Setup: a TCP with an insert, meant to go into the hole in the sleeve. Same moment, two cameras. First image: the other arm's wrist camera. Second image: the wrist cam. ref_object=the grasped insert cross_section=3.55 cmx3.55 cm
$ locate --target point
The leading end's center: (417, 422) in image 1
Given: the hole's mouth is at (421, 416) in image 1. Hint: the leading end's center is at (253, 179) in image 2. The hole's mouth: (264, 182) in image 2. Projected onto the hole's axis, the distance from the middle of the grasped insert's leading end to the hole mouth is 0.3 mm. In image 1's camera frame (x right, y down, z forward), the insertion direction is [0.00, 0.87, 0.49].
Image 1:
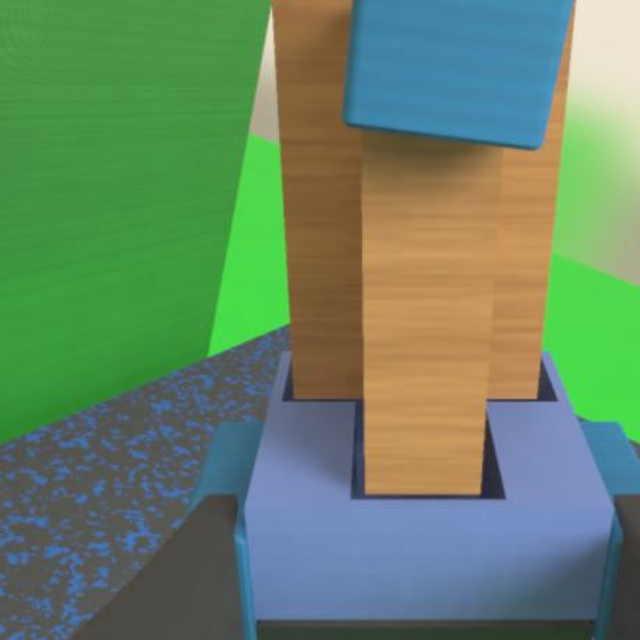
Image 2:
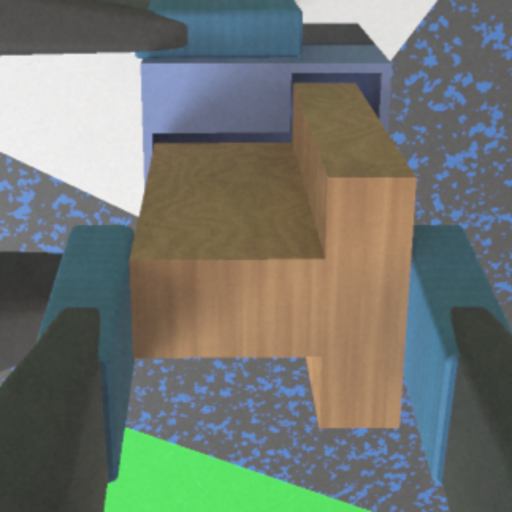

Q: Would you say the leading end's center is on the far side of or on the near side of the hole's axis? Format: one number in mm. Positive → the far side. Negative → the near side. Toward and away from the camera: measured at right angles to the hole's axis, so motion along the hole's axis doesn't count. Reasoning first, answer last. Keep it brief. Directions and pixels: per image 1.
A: Image 1: leading end at (417, 422), hole at (421, 416)
Image 2: leading end at (253, 179), hole at (264, 182)
Let g be the gap along the axis, d the offset away from image 1's camera, and s the offset to the right in image 1
s ≈ -0.6 mm
In image 1 it looks -0.7 mm out along the axis: 0.87 g + 0.49 d = -0.7
In image 2 it looks -2.0 mm across the axis (right is positive): 0.98 d - 0.18 s = -2.0
Solving: g = 0.4 mm, d = -2.2 mm
So: -2.2
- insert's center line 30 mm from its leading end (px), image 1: (422, 207)
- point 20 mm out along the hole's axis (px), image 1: (425, 282)
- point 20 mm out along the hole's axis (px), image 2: (269, 222)
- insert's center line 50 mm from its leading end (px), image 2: (268, 299)
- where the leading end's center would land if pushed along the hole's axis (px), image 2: (253, 179)
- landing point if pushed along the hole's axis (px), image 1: (417, 424)
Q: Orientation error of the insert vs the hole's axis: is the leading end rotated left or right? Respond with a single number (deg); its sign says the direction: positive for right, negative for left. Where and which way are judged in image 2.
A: -1
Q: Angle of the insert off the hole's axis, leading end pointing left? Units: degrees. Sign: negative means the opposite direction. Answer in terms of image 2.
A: 1
